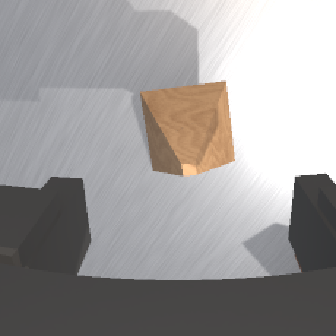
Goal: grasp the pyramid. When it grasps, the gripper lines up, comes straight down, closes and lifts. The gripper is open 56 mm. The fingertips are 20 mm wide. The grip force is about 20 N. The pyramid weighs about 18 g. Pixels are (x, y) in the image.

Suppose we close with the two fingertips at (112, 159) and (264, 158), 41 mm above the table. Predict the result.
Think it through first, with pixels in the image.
Way in: clear.
The fingers overlap it by 7 mm from their tips.
Width at the pads: 8 mm
Once gripped, the pads press on it about 20° from head-on.
Weight: about 18 g
Center of mass: (188, 137), 0 mm horizontally from the middle of where it's gripped
The pads can hold that.
Answer: It's held firmly, and lifts cleanly.
